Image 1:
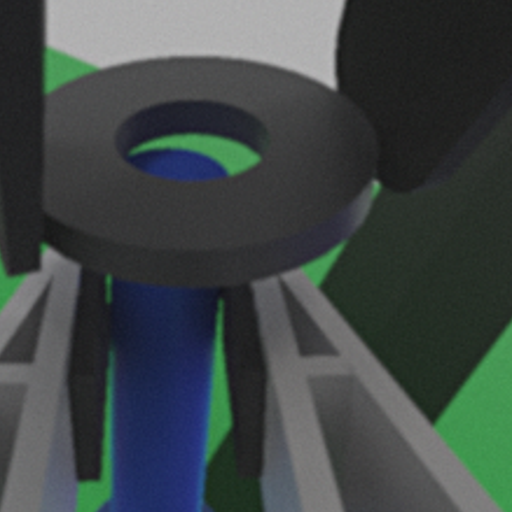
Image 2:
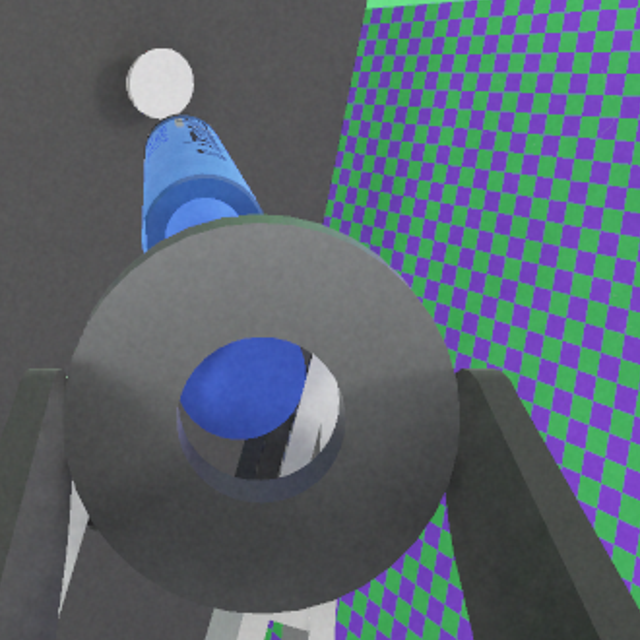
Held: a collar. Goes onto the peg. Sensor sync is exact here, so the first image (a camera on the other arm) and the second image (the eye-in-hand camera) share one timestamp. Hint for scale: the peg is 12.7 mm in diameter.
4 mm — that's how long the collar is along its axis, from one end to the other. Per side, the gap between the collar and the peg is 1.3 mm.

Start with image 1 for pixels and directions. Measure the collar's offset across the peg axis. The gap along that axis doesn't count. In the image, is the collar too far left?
No
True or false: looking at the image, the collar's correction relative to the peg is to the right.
False
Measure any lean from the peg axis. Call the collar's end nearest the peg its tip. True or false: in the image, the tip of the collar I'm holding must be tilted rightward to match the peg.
False
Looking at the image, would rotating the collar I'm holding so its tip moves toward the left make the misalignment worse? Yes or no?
No
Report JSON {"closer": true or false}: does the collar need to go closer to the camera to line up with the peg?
{"closer": false}
